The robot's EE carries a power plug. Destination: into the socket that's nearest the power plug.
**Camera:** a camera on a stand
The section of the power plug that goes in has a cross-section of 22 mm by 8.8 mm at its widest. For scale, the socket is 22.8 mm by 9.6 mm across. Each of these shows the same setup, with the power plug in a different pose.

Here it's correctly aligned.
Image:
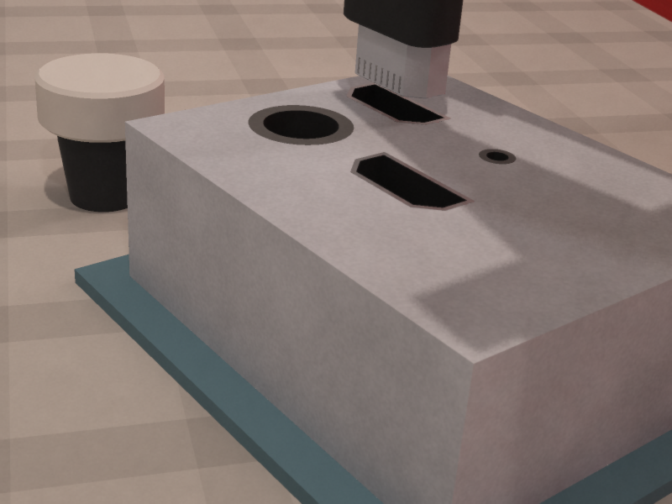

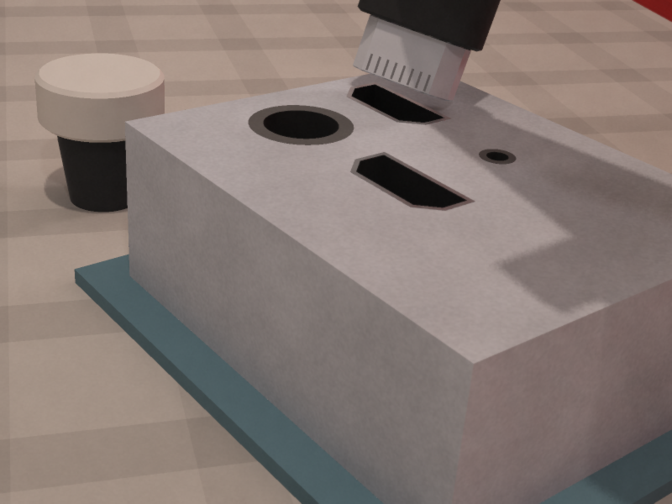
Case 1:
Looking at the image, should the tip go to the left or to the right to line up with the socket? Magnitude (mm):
left, 1.3 mm
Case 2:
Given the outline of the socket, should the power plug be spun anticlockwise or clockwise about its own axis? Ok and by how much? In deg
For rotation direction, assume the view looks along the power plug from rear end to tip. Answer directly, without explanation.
clockwise, 28.9°
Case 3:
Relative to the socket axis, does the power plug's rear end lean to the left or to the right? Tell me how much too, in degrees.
right, 13.9°
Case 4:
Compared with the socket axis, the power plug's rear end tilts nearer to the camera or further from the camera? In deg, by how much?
further, 15.5°
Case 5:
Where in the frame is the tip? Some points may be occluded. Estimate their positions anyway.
x=400, y=83
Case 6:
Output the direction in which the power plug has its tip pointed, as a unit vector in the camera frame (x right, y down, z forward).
[-0.32, 0.92, 0.23]

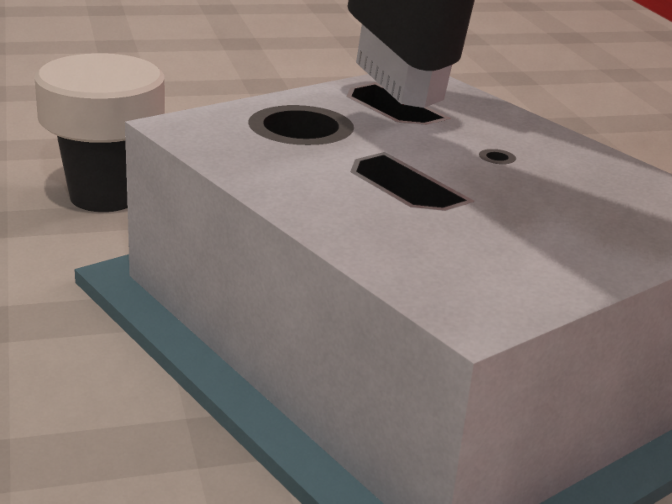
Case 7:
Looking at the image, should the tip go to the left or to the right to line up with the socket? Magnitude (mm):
0.0 mm
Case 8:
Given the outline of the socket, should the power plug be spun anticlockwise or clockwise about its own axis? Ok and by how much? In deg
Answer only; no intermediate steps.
0.0°
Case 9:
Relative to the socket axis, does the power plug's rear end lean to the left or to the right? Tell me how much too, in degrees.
right, 4.1°
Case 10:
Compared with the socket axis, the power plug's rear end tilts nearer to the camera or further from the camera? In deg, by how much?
nearer, 17.9°
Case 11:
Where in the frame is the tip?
x=394, y=77
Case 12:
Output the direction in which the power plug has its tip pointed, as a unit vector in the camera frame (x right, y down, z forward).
[-0.11, 0.68, 0.72]

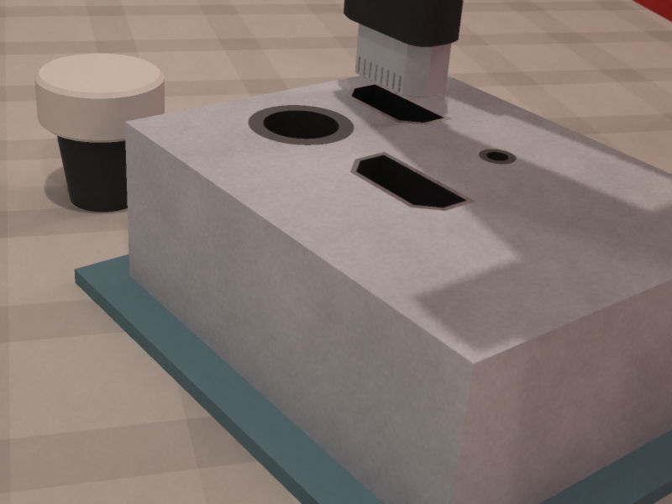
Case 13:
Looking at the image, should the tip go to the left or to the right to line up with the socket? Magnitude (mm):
0.0 mm
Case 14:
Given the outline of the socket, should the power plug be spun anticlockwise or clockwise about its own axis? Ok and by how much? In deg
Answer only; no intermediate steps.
0.0°
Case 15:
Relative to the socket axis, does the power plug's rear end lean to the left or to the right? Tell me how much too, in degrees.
0.0°
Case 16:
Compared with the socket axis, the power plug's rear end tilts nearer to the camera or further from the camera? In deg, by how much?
nearer, 0.1°
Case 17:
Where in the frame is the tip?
x=394, y=81
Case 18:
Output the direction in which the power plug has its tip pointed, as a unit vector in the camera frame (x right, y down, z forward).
[-0.07, 0.88, 0.48]

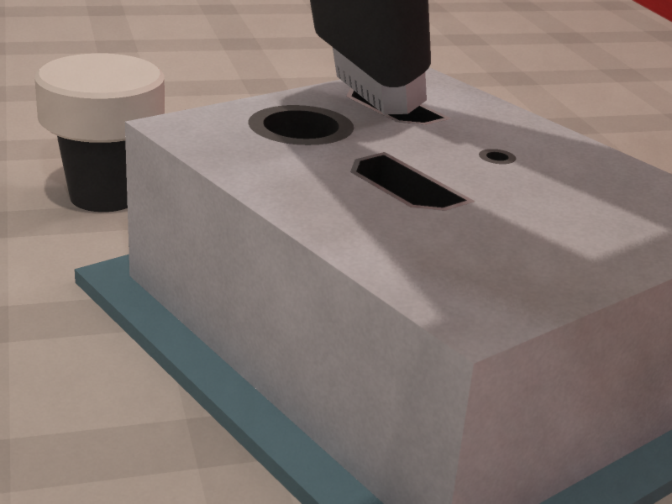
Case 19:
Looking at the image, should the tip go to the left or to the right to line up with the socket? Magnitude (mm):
right, 3.7 mm
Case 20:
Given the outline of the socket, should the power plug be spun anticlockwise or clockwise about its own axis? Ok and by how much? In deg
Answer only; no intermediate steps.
clockwise, 1.5°
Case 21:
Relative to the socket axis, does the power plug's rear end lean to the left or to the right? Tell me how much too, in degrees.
left, 7.6°
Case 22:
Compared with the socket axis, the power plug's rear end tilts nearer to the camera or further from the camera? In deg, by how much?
nearer, 27.3°
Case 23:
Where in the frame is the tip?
x=376, y=85
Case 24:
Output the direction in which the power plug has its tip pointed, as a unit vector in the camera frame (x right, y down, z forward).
[0.11, 0.57, 0.82]
